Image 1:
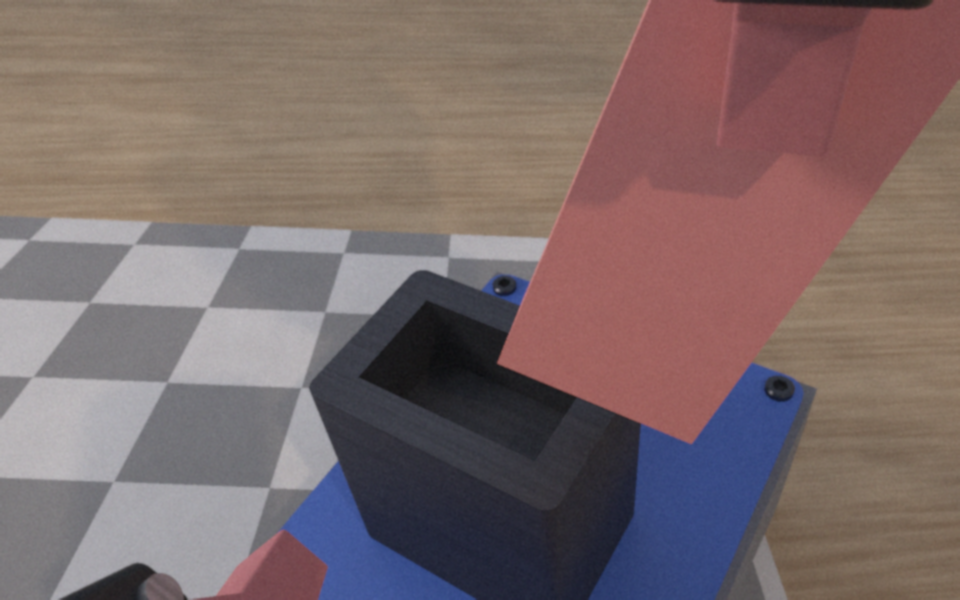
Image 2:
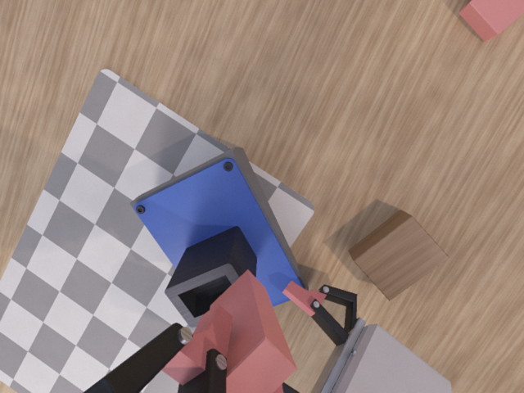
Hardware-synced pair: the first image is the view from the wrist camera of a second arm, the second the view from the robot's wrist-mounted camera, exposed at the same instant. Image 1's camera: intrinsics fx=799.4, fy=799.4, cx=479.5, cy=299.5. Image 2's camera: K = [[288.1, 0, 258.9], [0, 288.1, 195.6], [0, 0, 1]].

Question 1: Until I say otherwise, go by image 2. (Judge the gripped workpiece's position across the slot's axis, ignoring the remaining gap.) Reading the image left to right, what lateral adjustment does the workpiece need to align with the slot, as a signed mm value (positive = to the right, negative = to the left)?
-17.2 mm
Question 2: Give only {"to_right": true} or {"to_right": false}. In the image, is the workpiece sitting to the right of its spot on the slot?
{"to_right": true}
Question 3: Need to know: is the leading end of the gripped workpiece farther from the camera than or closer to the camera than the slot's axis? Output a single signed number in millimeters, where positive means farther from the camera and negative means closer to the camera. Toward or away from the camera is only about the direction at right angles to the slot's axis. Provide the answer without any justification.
-15.9
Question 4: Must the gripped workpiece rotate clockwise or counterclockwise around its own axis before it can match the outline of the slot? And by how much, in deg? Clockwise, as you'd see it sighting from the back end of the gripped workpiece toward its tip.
Clockwise, 15.5 deg
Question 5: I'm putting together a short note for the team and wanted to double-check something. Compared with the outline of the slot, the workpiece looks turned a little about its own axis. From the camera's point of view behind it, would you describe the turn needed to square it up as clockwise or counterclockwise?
Clockwise
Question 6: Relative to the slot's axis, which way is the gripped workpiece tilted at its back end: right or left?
Right
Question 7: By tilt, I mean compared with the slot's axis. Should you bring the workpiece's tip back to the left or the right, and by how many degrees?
The right, 3.5°
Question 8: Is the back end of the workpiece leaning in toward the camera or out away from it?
toward
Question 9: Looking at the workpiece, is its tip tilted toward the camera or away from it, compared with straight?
away
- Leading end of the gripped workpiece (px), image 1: (601,371)
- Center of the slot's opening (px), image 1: (475,372)
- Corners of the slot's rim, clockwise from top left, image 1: (426,300), (596,368), (534,461), (357,377)
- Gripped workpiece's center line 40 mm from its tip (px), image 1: (723,151)
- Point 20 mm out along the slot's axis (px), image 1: (462,292)
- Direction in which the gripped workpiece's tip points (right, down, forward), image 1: [-0.27, 0.71, 0.65]
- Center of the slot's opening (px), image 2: (209,297)
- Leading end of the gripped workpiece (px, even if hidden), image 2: (238,296)
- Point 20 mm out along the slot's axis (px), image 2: (203,320)
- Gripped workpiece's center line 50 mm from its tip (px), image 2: (242,338)
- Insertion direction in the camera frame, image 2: [0.03, -0.36, 0.93]
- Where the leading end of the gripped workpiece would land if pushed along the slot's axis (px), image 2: (240,282)
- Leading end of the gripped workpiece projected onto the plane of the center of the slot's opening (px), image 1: (600,418)
